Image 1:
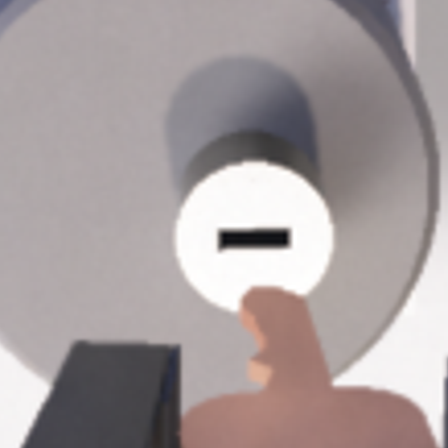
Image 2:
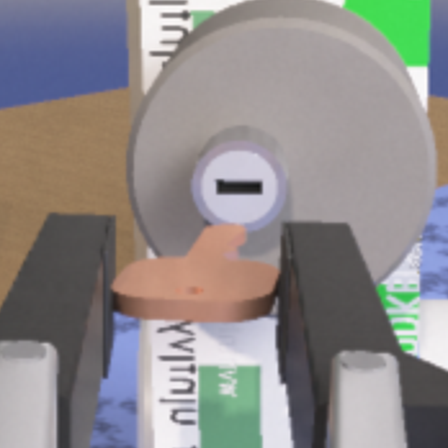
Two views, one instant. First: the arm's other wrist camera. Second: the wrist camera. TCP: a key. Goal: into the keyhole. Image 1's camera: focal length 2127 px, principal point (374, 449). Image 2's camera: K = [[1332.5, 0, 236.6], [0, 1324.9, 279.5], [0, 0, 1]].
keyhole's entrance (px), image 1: (254, 238)
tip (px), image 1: (261, 293)
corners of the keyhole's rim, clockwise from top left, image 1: (215, 228), (292, 225), (292, 249), (216, 252)
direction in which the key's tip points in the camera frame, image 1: [-0.16, -0.46, 0.87]
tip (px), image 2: (232, 229)
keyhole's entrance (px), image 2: (239, 187)
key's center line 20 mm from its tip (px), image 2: (214, 259)
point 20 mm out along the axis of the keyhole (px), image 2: (233, 217)
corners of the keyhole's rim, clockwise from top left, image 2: (215, 179), (263, 179), (263, 194), (215, 194)
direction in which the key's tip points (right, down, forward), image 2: [0.13, -0.26, 0.96]
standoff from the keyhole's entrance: 22.2 mm
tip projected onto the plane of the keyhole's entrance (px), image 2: (239, 195)
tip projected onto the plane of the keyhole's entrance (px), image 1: (254, 225)

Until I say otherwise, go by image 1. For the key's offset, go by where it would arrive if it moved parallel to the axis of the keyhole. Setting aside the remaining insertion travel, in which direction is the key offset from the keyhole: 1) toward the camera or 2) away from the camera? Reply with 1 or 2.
1

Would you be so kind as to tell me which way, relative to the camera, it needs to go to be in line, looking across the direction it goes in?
Away from the camera

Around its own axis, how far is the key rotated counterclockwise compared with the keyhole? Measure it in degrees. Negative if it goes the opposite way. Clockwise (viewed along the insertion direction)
0

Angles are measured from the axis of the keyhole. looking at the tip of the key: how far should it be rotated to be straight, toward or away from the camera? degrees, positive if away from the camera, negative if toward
+4°

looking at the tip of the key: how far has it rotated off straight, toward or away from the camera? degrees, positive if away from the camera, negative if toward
-4°

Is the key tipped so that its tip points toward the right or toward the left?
Its tip points toward the left.

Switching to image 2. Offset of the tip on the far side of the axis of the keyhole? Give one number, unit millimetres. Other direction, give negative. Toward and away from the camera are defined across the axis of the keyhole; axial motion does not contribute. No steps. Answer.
1.6

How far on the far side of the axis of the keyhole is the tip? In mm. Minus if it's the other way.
1.6
